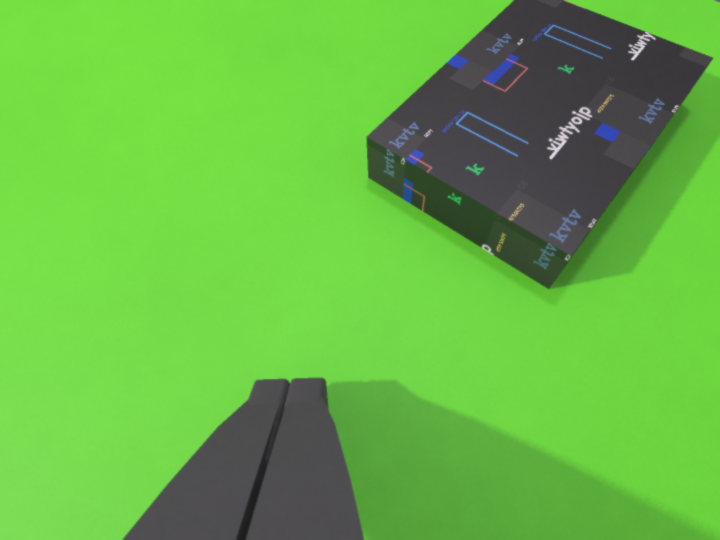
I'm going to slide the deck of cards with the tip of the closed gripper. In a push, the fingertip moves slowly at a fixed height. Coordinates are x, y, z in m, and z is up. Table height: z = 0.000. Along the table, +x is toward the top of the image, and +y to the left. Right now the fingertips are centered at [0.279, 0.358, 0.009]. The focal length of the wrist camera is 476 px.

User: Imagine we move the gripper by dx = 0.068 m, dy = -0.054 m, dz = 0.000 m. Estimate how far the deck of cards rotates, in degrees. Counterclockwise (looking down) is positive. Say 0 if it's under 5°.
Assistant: 0

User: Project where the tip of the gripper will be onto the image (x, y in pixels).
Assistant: [486, 168]
